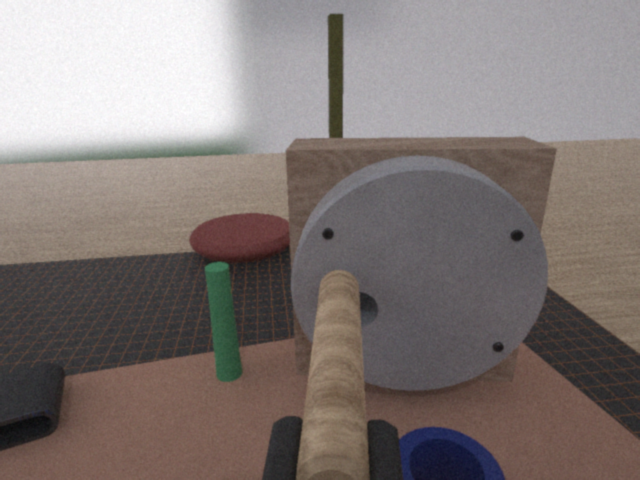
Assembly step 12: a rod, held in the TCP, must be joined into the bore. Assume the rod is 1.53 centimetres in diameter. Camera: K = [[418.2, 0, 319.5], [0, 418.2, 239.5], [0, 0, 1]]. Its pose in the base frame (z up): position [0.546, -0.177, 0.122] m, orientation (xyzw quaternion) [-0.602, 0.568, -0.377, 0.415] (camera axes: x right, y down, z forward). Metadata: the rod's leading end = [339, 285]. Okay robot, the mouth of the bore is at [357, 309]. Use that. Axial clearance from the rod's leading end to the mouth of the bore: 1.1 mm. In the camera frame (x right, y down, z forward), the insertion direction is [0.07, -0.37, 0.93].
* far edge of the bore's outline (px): [357, 327]
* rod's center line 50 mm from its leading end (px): [336, 367]
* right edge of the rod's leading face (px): [353, 285]
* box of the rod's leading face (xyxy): [325, 272, 353, 297]
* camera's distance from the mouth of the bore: 17.4 cm
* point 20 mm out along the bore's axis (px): [358, 338]
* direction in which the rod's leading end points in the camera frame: [0.06, -0.37, 0.93]
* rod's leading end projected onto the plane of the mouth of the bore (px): [339, 283]
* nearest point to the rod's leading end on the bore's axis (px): [357, 311]
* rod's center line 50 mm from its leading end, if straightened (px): [334, 367]
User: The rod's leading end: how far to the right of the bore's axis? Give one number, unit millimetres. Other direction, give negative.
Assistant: -7.5
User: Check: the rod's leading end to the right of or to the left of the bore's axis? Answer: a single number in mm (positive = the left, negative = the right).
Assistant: 7.5
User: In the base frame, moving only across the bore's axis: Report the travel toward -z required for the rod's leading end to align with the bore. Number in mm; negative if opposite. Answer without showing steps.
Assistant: 11.8
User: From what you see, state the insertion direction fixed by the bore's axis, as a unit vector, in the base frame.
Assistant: [1.00, 0.00, 0.00]
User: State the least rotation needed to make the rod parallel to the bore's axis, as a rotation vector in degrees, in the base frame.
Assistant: [0, 0, -1]
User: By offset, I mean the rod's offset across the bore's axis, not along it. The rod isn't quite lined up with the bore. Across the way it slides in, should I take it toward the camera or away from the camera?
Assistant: away
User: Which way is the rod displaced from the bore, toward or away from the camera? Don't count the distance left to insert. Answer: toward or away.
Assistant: toward
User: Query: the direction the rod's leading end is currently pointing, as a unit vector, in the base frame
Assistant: [1.00, 0.01, 0.00]
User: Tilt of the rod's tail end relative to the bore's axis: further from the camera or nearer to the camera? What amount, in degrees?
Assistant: further, 0.2 degrees
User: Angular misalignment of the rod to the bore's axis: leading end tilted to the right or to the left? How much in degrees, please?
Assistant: left, 0.6 degrees
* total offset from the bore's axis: 14.0 mm
